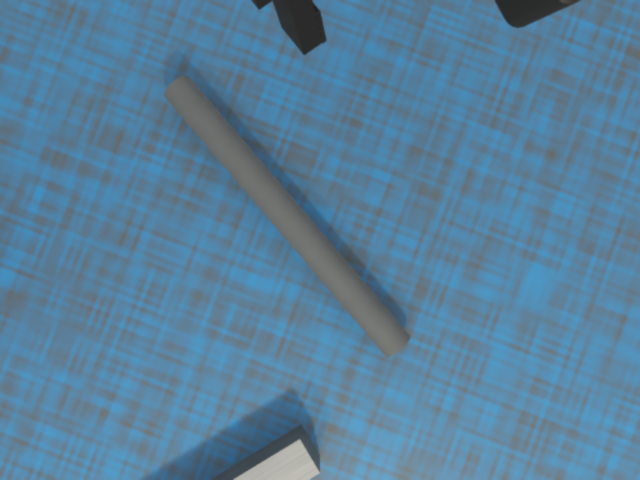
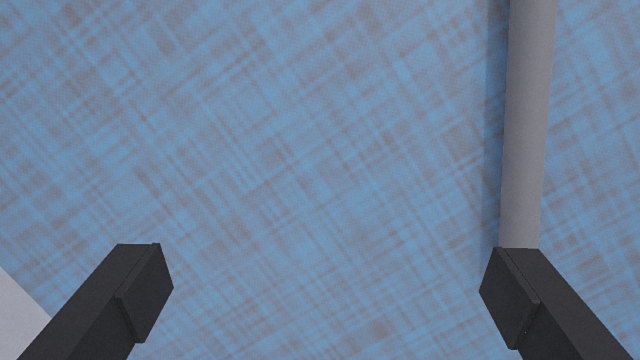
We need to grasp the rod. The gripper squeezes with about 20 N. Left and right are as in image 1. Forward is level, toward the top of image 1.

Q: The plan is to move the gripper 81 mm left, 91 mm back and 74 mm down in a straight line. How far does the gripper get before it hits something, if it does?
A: All the way
